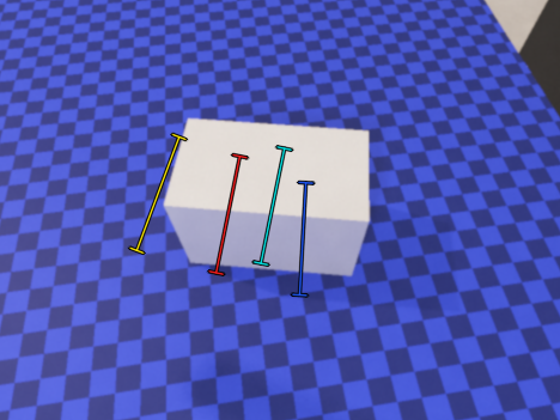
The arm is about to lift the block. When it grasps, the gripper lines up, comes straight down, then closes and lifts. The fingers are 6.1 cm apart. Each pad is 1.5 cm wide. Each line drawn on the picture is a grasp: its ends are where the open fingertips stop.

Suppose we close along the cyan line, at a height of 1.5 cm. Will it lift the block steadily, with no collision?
Yes.
